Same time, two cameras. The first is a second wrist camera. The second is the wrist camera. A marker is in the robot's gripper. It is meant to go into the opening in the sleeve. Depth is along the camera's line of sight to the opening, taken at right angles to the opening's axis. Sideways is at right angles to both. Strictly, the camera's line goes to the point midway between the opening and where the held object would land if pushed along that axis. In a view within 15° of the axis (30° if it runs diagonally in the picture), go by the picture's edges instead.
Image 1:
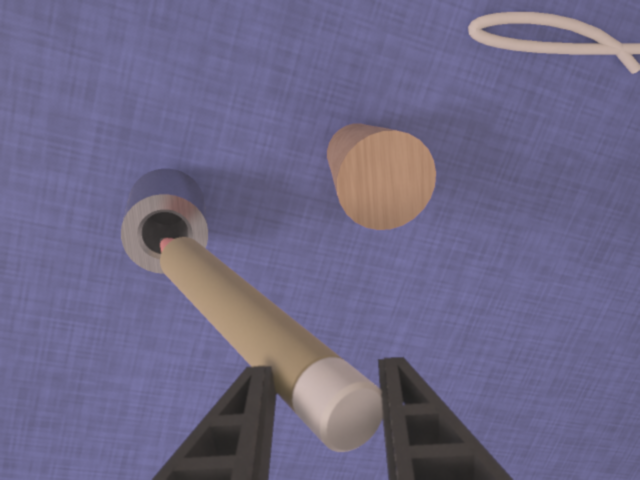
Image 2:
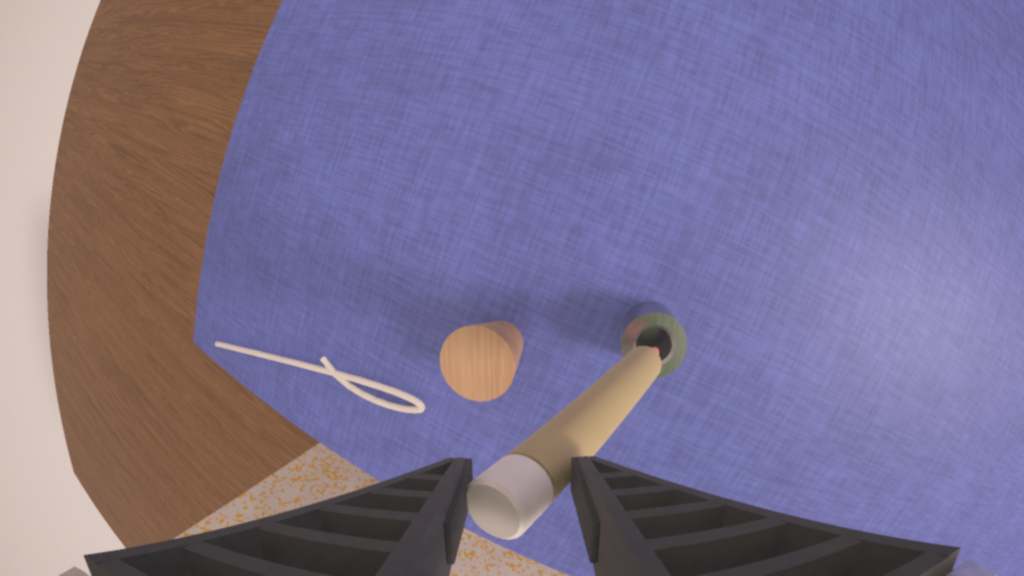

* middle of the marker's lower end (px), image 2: (657,348)
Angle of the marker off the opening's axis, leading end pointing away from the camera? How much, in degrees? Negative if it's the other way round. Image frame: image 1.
6
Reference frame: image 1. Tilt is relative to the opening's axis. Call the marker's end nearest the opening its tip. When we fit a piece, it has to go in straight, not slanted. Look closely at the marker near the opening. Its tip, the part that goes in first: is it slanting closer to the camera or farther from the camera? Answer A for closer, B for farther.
B
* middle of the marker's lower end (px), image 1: (161,239)
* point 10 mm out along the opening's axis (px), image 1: (164,244)
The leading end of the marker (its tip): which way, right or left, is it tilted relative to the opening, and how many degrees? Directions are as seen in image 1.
Left, 18°
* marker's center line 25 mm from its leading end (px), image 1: (182,258)
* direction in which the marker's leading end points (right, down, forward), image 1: [-0.50, -0.27, 0.83]
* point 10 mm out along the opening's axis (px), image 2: (655,351)
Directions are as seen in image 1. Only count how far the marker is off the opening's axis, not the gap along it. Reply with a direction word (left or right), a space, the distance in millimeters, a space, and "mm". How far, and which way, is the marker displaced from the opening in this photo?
left 1.1 mm
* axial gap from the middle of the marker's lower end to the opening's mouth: 5.0 mm
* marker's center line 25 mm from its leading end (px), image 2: (643,363)
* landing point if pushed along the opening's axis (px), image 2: (656,346)
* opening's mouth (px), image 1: (165,235)
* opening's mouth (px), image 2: (654,345)
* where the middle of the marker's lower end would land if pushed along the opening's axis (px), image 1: (162,235)
